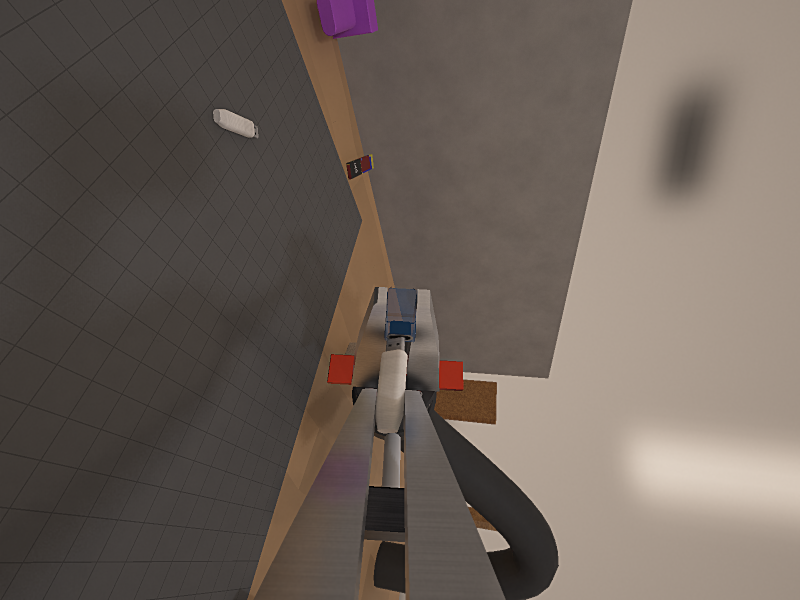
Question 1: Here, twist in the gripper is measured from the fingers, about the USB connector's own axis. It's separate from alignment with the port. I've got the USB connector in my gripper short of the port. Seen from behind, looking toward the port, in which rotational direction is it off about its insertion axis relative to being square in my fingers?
Counter-clockwise

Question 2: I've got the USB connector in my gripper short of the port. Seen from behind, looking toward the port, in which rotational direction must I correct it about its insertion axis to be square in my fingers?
Clockwise

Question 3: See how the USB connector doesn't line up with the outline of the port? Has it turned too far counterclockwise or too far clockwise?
counterclockwise

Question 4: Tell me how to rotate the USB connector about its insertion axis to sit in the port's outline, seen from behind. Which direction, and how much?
Clockwise, 27 degrees

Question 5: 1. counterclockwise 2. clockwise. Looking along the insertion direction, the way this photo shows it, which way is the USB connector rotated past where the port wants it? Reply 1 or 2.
1

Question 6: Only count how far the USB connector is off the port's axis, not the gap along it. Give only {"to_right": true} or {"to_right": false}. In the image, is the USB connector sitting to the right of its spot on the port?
{"to_right": false}

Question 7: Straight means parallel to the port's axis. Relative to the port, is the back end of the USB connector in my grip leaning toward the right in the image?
No

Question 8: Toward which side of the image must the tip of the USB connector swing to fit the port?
Left

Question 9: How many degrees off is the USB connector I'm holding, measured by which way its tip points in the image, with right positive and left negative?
2°
